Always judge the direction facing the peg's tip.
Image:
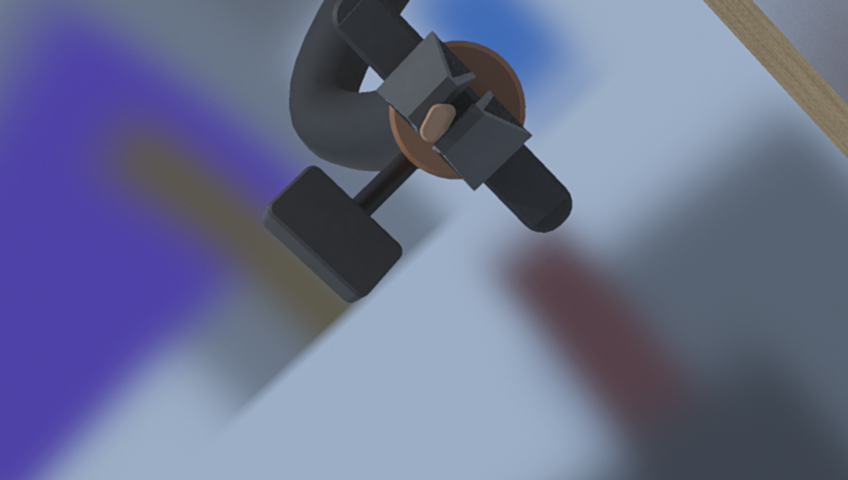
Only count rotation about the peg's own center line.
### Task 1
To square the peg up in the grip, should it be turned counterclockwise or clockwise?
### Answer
clockwise
